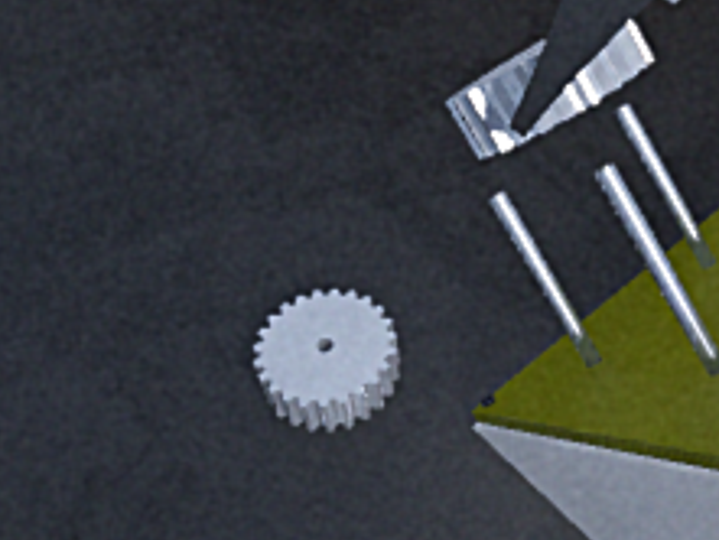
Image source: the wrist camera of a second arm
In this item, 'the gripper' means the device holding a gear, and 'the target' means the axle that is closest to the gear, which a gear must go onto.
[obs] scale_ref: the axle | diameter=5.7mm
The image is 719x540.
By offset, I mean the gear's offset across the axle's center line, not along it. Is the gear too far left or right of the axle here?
left
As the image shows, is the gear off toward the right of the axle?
No
